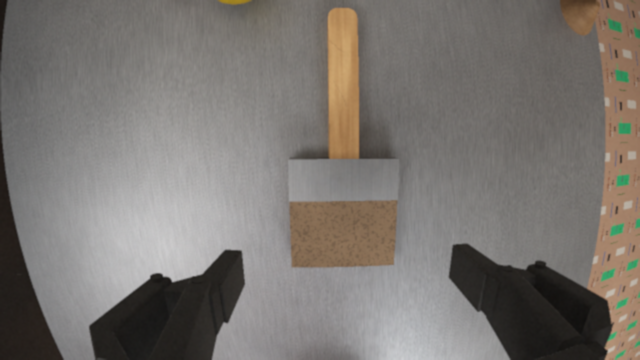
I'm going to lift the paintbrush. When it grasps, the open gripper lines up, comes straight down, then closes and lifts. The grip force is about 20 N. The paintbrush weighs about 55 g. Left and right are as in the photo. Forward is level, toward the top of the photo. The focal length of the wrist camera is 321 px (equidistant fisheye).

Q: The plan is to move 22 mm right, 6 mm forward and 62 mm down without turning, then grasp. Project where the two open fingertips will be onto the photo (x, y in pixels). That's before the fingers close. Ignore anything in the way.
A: [302, 213] and [444, 210]

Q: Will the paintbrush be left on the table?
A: Yes
